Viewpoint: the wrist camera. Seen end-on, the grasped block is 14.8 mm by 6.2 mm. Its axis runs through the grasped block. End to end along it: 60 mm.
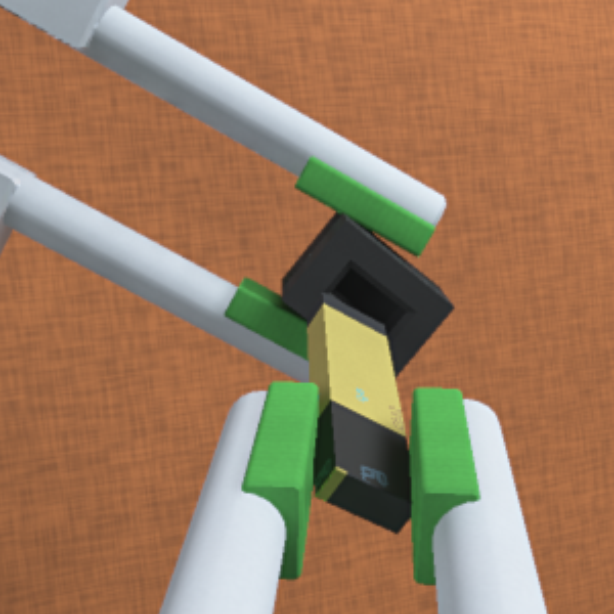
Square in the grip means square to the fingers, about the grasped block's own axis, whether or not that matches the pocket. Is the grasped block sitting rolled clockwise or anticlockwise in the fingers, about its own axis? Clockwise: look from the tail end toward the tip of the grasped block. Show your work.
Across its tip, its midline runs from (314, 303) to (376, 336)
Square in the fingers, that would run from (309, 320) to (381, 320)
So it's rolled about 30° clockwise
Final answer: Clockwise
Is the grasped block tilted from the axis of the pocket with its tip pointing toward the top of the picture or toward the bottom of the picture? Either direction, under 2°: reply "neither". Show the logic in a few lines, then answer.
Tip at (345, 320)
50 mm back along its center line: (362, 462)
If it were straight, that would be at (365, 397)
The difference has a component of 68.0 px toward the bottom of the picture
At about 6.03 px/mm, that's 68.0 / 6.03 = 11.3 mm
Its tail end leans asin(11.3 / 50) = 13° that way, so its tip points toward the top of the picture
Final answer: Up
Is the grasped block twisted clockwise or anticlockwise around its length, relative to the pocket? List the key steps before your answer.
Across its tip, its midline runs from (314, 303) to (376, 336)
Matched to the pocket, that would run from (317, 299) to (373, 339)
So it's rolled about 8° anticlockwise
Final answer: Anticlockwise
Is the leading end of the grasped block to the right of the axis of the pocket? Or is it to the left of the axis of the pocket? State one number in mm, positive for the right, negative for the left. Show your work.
Tip at (345, 320), pocket at (369, 303)
Gap along the axis ≈ 10.8 mm
Pushed straight in, it lands at (342, 308)
Its miss has a component of 26.8 px to the left
Scale that way ≈ 4.61 px/mm
Offset = 26.8 / 4.61 = 5.8 mm
Final answer: -5.8
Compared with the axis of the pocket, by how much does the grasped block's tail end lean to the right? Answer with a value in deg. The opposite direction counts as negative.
0
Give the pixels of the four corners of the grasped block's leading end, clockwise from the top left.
(322, 291), (384, 324), (368, 347), (306, 315)
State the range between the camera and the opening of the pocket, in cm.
20.5 cm
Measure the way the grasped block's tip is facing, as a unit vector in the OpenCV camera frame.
[-0.09, -0.46, 0.88]
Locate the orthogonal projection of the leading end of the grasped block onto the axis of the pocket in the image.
(373, 315)
